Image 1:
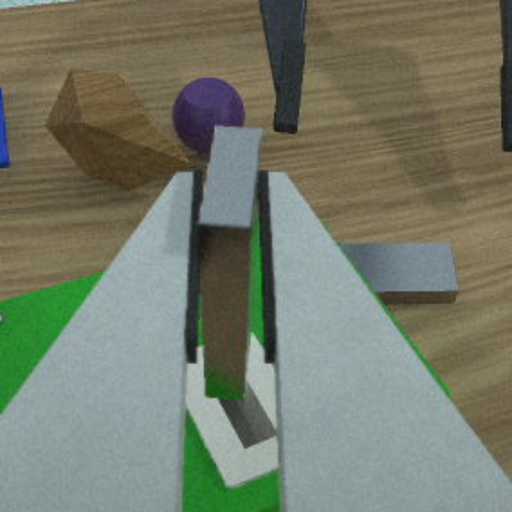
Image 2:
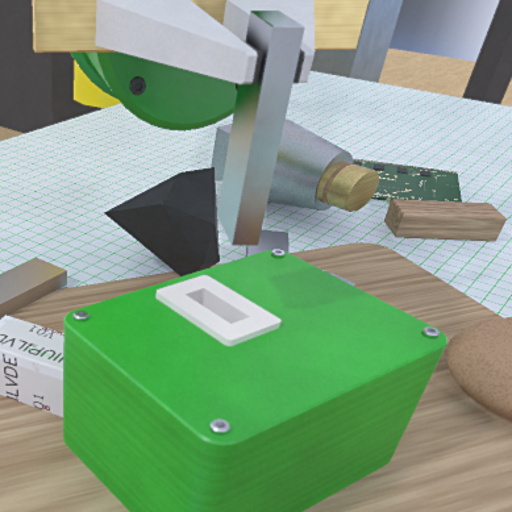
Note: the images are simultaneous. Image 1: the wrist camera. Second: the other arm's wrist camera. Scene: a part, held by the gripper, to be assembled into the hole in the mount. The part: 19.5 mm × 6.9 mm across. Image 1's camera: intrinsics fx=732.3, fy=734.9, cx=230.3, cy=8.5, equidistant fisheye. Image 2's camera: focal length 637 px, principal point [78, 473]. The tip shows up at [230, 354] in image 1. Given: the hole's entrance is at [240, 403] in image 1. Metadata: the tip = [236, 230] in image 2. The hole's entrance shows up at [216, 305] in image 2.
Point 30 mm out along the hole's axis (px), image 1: [241, 326]
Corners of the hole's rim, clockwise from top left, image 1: [203, 372], [236, 360], [278, 434], [244, 449]
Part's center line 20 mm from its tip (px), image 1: [230, 291]
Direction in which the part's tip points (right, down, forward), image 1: [-0.01, 0.85, 0.52]
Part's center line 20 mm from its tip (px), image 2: [251, 151]
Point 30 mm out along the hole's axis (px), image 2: [236, 201]
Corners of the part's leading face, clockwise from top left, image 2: [216, 216], [240, 216], [257, 245], [231, 246]
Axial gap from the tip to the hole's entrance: 22 mm
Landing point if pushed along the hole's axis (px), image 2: [222, 303]
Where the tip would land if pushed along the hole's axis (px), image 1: [230, 407]
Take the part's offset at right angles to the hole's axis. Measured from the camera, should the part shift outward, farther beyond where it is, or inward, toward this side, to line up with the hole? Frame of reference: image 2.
Inward
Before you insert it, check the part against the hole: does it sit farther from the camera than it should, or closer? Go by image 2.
Farther
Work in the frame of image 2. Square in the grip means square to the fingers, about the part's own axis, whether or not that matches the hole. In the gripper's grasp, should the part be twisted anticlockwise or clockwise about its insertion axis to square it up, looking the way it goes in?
Anticlockwise
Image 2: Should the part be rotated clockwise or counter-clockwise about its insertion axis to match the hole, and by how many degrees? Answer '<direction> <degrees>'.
counter-clockwise 30
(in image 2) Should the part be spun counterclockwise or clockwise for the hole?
Counterclockwise
